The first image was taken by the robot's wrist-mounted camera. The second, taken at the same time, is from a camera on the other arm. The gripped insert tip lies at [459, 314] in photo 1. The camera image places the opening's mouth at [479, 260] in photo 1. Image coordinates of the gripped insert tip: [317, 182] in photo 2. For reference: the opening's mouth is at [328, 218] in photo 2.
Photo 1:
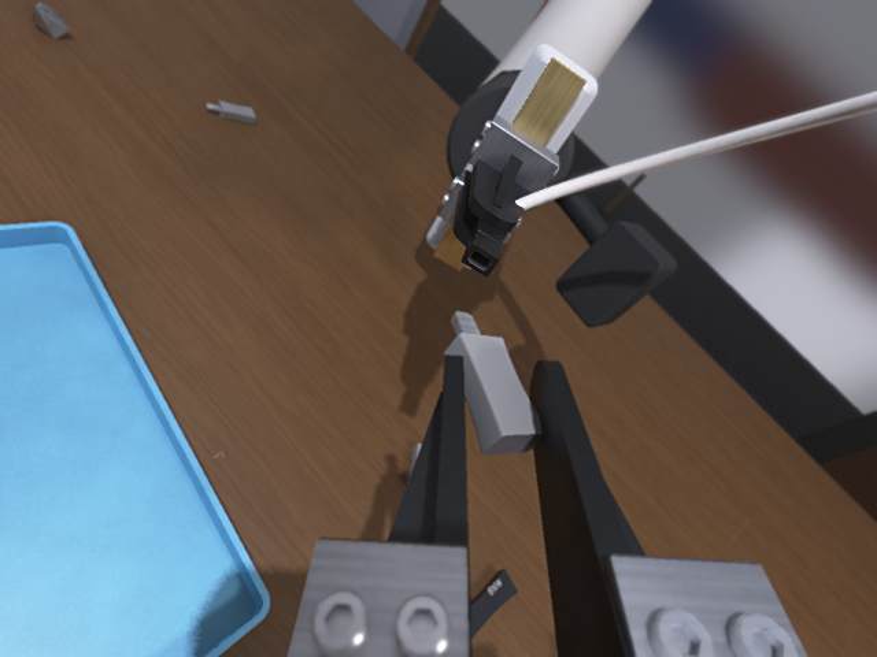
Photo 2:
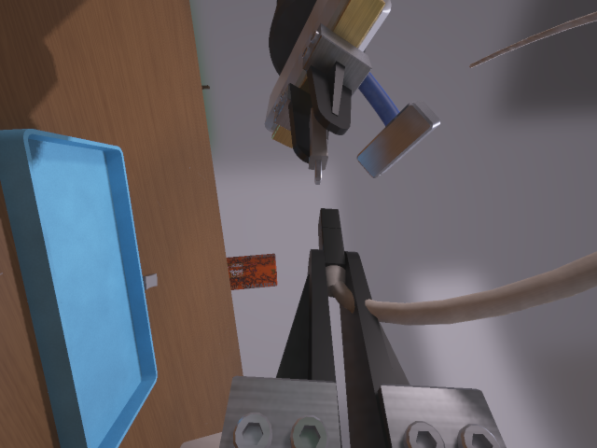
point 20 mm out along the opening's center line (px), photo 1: [469, 296]
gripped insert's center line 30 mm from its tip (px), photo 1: [510, 429]
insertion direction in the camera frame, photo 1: [0.20, -0.55, 0.81]
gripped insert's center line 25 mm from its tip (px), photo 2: [318, 132]
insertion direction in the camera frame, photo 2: [-0.02, 0.63, -0.78]
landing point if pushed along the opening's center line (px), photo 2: [319, 218]
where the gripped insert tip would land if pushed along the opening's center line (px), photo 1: [474, 268]
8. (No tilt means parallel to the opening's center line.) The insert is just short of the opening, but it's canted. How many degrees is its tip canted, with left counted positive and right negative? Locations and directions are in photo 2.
+4°
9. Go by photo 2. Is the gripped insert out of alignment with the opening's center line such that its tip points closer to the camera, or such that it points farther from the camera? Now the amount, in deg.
farther, 34°
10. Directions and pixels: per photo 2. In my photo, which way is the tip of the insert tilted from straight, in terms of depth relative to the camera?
Away from the camera
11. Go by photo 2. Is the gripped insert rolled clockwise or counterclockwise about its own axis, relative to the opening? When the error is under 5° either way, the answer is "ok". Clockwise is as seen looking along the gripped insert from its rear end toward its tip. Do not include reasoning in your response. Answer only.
ok
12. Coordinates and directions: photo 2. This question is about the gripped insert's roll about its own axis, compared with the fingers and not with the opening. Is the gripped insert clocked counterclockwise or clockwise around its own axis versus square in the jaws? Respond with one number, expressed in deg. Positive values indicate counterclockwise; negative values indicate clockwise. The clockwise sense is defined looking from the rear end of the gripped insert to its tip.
-28
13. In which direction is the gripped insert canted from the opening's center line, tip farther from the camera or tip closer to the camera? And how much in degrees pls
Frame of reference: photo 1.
closer, 13°
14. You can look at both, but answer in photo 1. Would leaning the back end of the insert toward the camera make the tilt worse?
No
